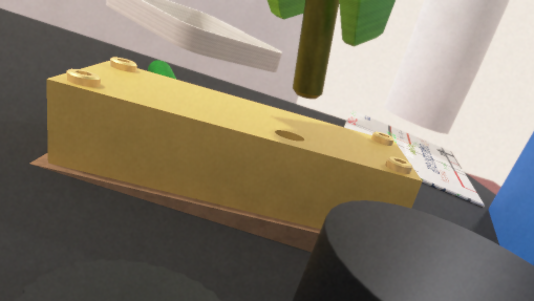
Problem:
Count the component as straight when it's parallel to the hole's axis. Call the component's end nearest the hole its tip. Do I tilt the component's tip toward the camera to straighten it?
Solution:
Yes.

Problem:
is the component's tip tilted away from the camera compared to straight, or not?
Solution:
yes

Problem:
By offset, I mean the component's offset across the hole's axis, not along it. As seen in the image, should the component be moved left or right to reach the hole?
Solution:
Left

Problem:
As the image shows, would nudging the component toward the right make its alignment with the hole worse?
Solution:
Yes

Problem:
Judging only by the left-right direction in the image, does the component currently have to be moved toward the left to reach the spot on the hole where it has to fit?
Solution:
Yes

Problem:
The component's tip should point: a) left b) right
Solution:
a

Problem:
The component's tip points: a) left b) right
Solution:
b
